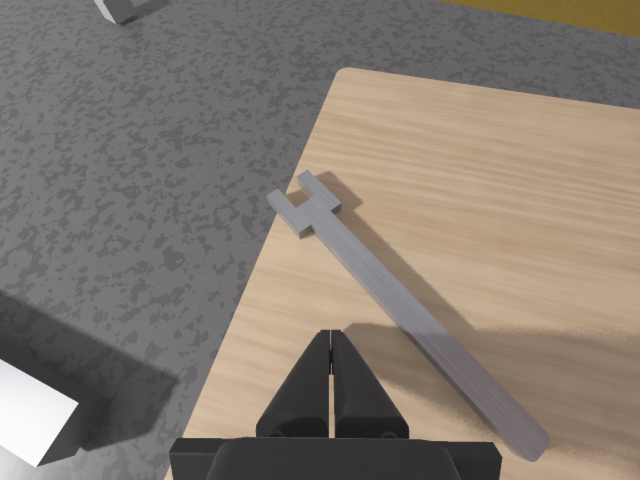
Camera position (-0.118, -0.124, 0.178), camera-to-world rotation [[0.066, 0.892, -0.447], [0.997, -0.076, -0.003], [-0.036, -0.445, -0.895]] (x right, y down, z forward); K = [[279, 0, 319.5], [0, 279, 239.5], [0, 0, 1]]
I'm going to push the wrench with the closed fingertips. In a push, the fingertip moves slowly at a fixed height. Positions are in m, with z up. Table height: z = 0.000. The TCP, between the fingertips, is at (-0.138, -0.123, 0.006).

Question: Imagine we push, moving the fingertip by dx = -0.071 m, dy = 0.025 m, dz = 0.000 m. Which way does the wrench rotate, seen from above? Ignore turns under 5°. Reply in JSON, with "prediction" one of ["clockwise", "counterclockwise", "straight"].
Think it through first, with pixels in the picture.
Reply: The push goes from (330, 341) to (357, 231).
In the picture, it goes mostly up.
The center of mass is at (374, 277).
The push's line passes left of the center of mass.
Pushing up, left of the center of mass, turns it clockwise.
Answer: {"prediction": "clockwise"}
